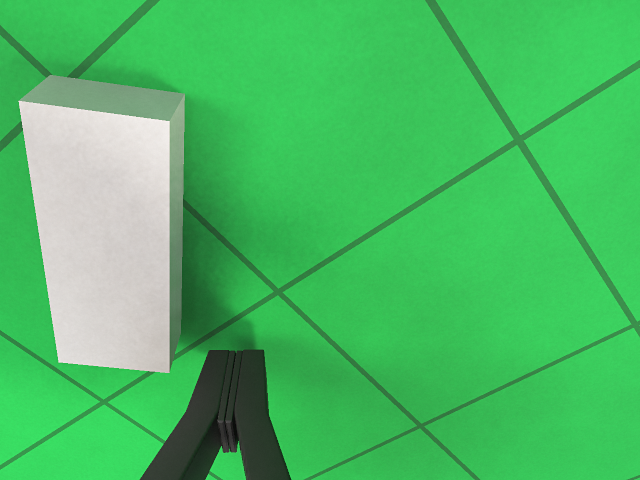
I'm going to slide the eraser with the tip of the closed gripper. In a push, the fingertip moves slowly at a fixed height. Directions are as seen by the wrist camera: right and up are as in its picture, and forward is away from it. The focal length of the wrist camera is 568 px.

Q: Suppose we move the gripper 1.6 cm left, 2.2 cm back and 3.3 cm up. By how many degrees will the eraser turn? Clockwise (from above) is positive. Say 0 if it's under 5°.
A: 0
